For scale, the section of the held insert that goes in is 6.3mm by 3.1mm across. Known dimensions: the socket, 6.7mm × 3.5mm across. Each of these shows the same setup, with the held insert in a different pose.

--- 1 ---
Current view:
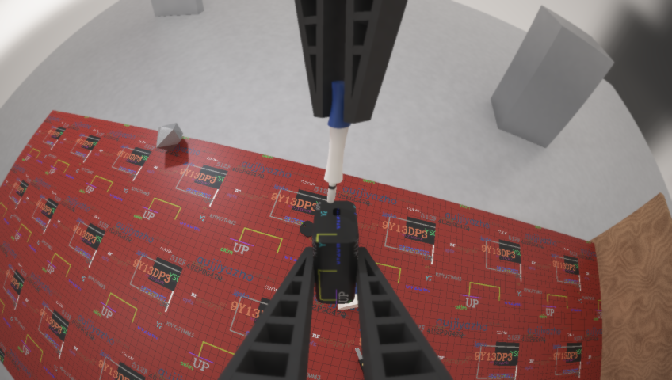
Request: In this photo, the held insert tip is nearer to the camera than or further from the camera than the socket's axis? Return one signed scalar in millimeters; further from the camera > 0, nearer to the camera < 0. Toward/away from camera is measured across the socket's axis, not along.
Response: 3.0
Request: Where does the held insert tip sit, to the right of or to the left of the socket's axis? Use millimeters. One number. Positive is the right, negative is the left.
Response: -2.6
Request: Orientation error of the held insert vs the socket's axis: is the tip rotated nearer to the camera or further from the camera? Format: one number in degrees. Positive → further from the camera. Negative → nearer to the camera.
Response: -0.6
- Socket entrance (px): (336, 211)
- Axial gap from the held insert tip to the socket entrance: 4.8 mm

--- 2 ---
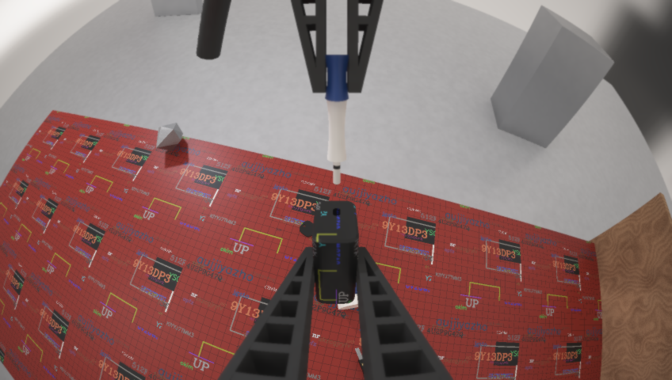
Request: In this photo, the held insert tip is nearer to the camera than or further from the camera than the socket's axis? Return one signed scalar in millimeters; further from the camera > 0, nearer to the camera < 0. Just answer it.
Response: 0.0
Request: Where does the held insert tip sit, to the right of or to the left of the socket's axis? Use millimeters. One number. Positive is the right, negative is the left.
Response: 0.0
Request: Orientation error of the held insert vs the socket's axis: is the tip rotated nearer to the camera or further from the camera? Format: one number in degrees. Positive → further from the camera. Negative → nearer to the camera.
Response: 0.0
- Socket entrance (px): (336, 211)
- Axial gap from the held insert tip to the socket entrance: 16.0 mm

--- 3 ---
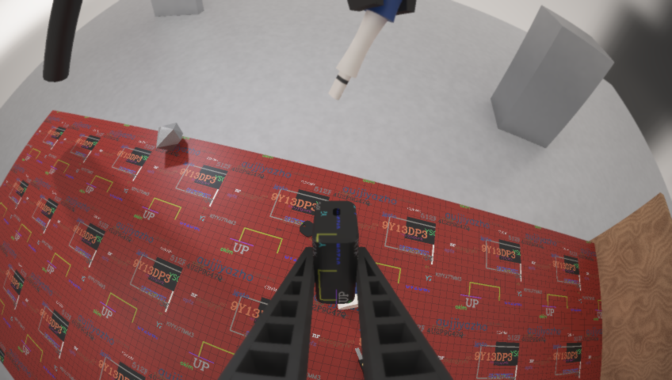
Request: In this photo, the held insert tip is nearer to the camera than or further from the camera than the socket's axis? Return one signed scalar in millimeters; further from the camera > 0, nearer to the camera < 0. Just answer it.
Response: 1.5
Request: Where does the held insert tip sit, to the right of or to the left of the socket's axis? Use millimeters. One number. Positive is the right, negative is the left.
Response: -1.3
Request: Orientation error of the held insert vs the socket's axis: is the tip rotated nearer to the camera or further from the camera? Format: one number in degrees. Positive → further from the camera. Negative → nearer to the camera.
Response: 5.2
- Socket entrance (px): (336, 211)
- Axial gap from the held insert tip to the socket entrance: 52.9 mm

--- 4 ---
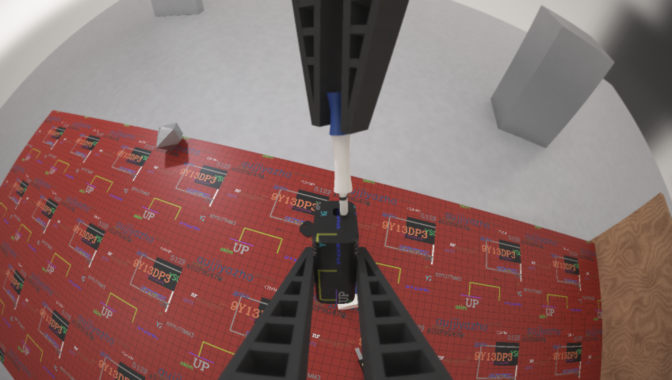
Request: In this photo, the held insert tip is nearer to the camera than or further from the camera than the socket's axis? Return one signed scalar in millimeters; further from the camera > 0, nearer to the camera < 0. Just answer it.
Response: -1.5
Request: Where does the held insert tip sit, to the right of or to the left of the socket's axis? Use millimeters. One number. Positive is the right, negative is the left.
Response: 3.5
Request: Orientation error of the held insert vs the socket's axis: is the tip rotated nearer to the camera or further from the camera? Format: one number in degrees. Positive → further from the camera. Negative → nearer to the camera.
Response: -9.7
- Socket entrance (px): (336, 211)
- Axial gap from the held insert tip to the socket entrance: 0.6 mm

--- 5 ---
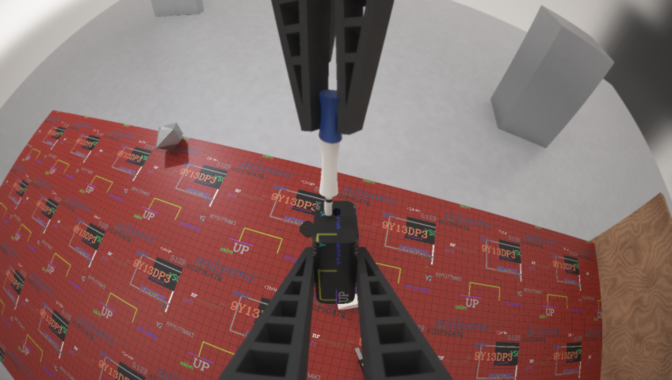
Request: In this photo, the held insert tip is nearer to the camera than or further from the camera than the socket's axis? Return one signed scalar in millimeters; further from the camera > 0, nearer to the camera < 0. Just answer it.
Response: -2.0
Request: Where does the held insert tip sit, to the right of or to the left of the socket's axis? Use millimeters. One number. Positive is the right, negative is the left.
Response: -3.9
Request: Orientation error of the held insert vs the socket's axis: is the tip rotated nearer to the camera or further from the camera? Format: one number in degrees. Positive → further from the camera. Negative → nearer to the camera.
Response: 1.9
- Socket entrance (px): (336, 211)
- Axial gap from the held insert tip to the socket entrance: 1.3 mm

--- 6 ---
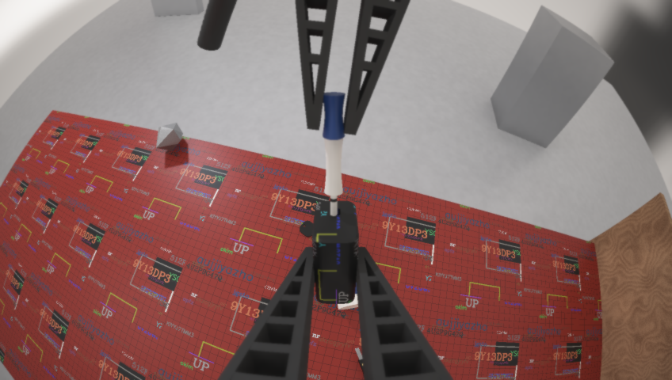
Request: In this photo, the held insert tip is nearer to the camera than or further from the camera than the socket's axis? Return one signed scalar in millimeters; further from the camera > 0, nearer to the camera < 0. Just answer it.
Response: -1.2
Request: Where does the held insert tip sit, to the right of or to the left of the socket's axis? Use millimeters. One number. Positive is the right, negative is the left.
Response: -1.4
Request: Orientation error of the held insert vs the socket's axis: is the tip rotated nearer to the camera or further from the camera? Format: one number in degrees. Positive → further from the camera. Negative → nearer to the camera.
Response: -3.5
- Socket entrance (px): (336, 211)
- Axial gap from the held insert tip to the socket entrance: 0.3 mm

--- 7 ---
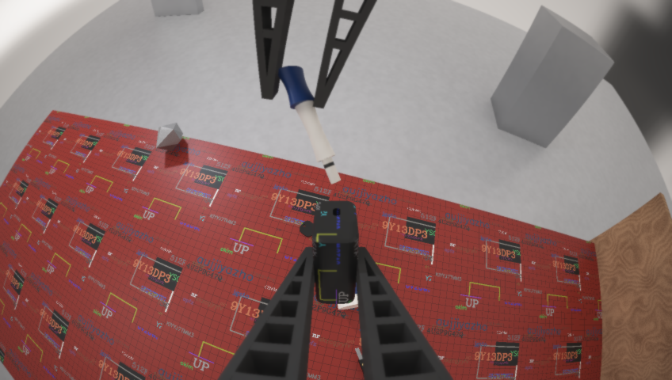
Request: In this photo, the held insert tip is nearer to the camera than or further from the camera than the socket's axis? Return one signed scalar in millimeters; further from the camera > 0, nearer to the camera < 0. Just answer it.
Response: -2.7
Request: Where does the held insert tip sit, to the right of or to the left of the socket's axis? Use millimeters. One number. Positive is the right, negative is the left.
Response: -0.3
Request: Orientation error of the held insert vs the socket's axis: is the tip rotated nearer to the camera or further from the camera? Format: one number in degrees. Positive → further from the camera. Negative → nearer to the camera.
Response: -23.6
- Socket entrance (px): (336, 211)
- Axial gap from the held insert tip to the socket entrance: 17.0 mm

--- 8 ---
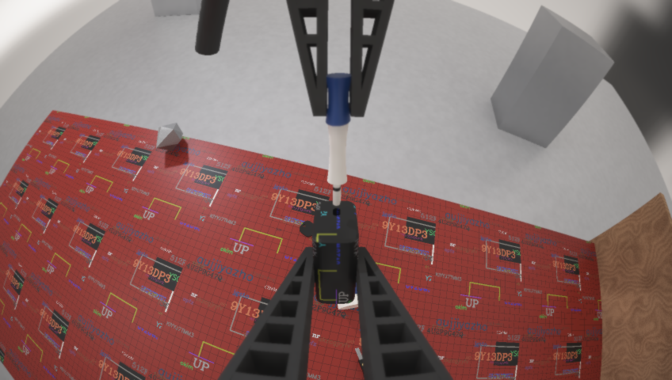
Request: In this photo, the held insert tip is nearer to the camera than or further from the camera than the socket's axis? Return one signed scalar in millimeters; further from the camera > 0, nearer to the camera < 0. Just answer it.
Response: -5.2
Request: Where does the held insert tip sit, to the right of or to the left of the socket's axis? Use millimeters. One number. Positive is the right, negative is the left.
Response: 0.1
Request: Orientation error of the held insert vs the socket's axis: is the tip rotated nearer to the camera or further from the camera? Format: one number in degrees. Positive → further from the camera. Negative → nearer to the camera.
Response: 1.6
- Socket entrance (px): (336, 211)
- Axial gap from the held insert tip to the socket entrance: 8.5 mm
